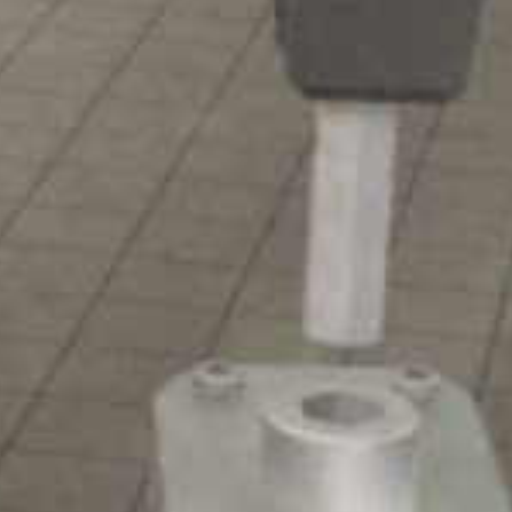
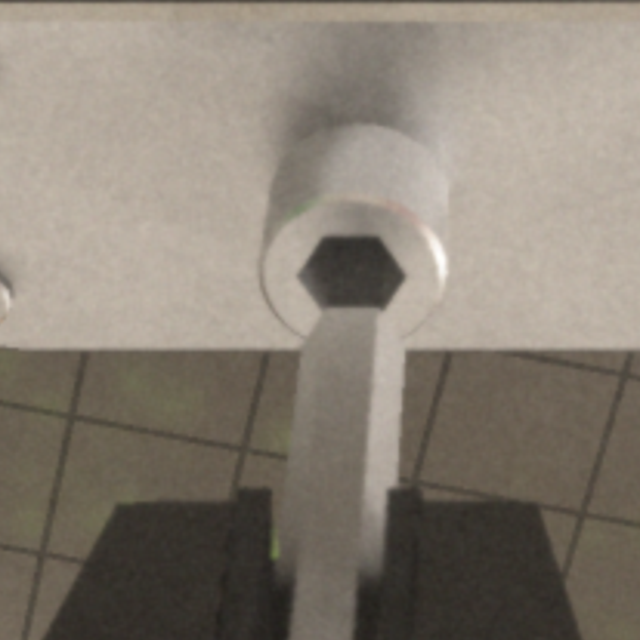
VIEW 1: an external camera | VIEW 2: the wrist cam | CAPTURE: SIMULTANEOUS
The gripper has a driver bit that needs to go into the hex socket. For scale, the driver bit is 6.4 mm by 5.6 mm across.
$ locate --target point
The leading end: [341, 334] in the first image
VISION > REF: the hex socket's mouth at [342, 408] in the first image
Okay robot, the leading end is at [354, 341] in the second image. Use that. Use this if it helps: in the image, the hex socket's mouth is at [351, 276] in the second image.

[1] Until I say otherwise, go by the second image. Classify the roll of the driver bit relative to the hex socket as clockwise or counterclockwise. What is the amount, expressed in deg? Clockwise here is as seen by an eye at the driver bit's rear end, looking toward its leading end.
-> 0.0°
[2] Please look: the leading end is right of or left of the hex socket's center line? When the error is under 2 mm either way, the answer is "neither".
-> neither
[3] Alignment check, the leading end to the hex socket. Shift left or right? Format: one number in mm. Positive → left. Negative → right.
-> +0.5
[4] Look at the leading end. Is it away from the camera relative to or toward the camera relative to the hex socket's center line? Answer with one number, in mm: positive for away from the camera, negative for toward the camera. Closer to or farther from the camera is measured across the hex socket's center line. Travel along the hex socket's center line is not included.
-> +0.4
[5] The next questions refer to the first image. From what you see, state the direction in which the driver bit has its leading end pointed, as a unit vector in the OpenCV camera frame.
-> [-0.07, 0.93, 0.36]
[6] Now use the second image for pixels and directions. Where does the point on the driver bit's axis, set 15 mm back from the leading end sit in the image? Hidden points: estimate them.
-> [339, 501]
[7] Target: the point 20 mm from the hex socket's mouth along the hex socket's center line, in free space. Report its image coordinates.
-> [331, 480]
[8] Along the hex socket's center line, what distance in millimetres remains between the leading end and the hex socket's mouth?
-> 6.2 mm
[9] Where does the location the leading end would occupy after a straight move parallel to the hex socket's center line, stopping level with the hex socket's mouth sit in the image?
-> [359, 282]
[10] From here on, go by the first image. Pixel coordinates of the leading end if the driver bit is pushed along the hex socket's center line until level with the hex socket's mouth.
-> [336, 410]
